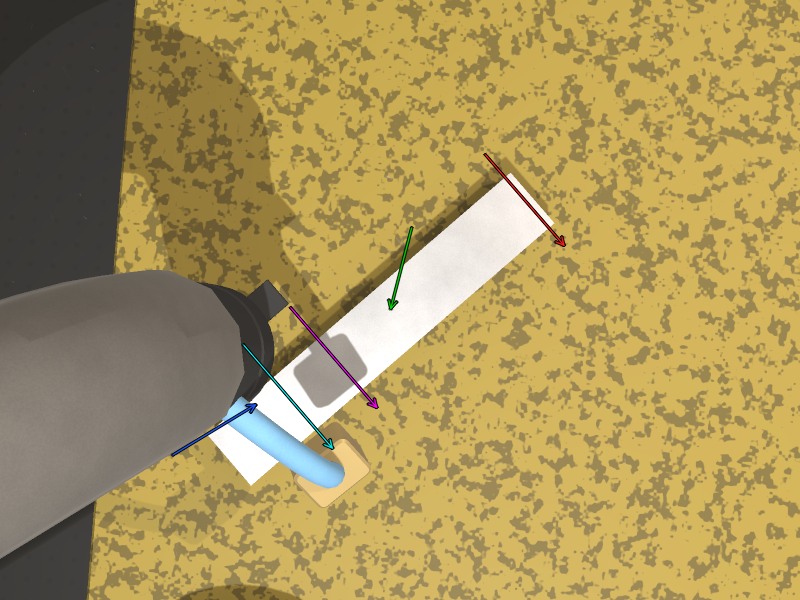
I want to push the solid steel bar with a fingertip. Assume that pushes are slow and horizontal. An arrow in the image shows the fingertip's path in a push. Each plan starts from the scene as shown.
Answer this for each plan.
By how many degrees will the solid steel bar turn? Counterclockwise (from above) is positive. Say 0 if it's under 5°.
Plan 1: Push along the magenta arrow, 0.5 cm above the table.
28
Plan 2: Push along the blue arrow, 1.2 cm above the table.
0
